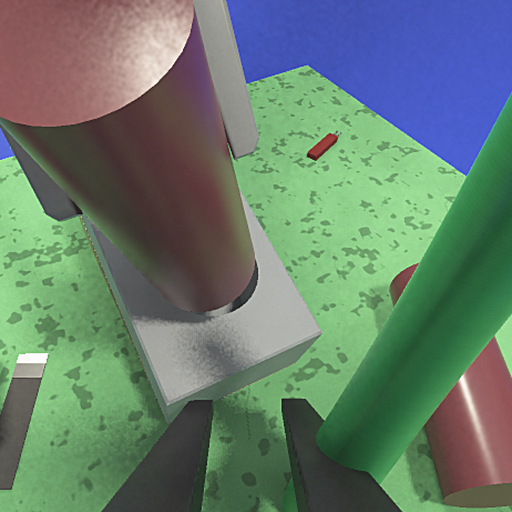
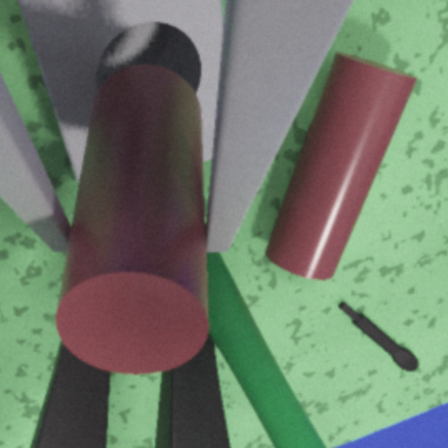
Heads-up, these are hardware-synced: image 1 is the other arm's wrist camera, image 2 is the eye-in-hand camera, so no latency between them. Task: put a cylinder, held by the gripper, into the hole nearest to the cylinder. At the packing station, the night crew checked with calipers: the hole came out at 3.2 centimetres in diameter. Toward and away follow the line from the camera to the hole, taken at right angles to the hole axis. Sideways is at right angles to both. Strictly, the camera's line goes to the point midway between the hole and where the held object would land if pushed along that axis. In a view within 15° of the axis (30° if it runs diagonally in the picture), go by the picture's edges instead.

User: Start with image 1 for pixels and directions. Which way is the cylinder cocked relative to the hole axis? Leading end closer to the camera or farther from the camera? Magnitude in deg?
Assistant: farther, 8 deg
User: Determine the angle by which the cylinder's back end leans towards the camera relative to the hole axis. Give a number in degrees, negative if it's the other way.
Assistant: 8
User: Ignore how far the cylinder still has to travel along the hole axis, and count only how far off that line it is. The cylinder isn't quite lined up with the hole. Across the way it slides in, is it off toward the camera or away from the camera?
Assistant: toward
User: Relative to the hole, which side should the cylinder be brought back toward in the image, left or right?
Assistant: Right
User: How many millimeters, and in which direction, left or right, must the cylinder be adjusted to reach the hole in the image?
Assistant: 2.8 mm, right
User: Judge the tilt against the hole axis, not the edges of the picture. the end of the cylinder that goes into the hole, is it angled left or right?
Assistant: right
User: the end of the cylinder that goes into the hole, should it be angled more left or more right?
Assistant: left
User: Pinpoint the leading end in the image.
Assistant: [202, 261]
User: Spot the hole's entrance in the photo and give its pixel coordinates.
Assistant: [210, 270]
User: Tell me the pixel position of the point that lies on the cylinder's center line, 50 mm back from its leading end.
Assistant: [148, 161]
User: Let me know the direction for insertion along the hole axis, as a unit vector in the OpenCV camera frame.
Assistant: [-0.14, 0.43, 0.89]
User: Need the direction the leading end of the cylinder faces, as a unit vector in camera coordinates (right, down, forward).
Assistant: [0.13, 0.34, 0.93]
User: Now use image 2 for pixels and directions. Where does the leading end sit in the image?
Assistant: [147, 118]
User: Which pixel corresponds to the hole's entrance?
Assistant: [149, 78]
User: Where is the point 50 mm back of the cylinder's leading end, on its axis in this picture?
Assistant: [139, 233]
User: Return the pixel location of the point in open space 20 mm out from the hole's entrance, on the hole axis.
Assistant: [167, 112]
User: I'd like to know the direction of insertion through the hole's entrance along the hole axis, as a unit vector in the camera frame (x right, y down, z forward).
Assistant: [-0.28, -0.73, 0.62]
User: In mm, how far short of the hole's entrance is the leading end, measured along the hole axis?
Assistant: 15.1 mm
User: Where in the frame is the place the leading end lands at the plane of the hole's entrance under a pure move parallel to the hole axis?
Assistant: [134, 92]
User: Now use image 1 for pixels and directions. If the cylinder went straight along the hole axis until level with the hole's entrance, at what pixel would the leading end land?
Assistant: [199, 283]
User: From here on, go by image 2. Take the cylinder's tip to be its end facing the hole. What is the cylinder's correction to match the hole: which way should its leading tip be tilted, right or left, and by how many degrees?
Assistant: Left, 15 degrees
